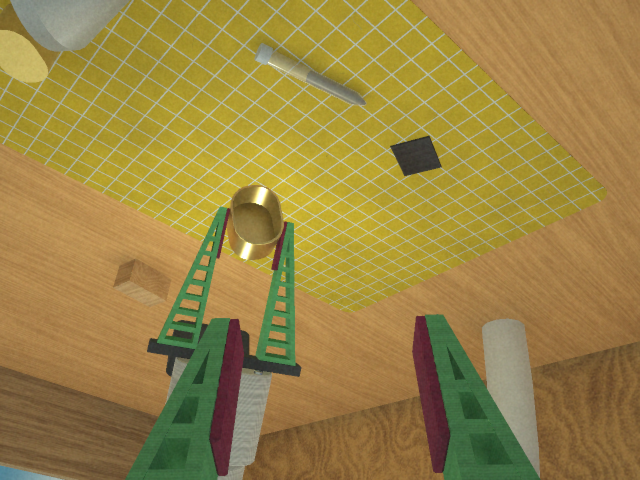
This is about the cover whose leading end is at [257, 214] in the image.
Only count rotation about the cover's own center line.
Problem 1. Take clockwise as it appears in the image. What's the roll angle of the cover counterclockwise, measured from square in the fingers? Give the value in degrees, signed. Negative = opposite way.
18
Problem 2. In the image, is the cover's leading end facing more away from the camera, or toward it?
toward
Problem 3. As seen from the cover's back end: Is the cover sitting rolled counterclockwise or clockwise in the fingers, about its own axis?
clockwise
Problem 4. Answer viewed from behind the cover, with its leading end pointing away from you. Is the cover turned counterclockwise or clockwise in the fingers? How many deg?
18° clockwise
